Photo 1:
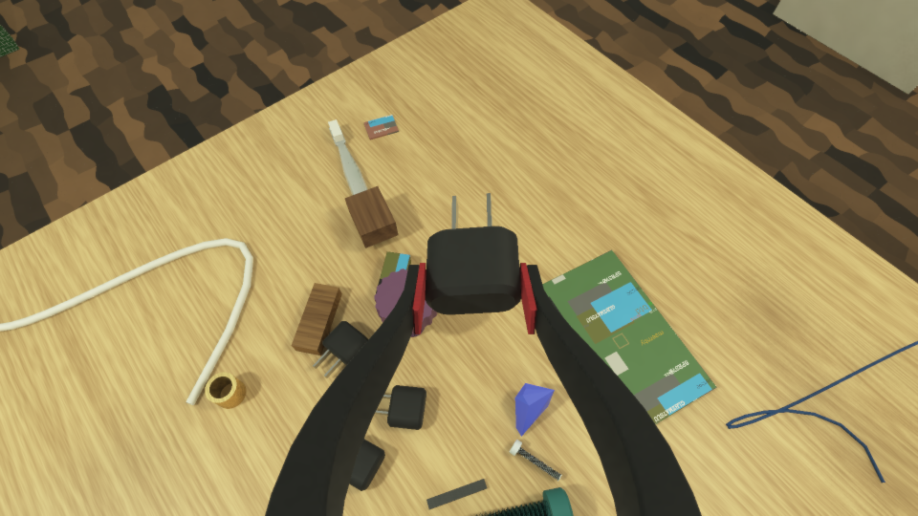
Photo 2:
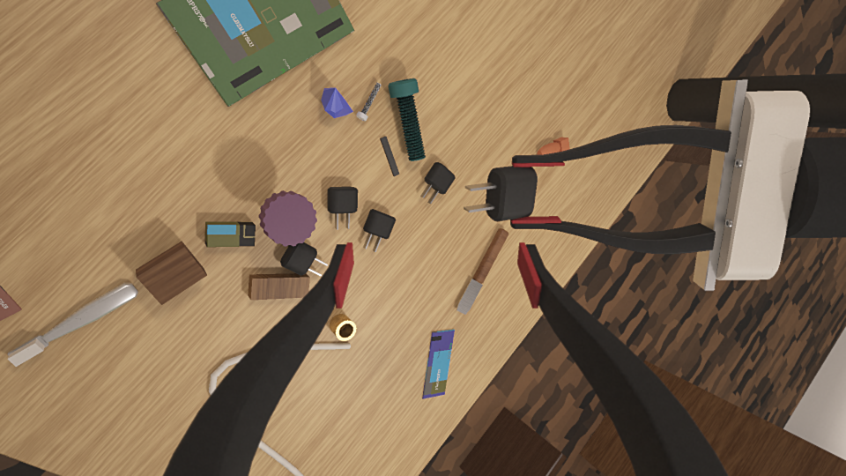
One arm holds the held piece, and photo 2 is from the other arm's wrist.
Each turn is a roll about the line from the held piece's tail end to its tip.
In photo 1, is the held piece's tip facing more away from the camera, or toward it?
Away
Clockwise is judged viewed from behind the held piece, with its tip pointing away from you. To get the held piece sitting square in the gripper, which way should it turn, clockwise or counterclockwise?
Clockwise
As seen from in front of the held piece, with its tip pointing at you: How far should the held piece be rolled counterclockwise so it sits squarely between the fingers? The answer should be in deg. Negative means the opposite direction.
7
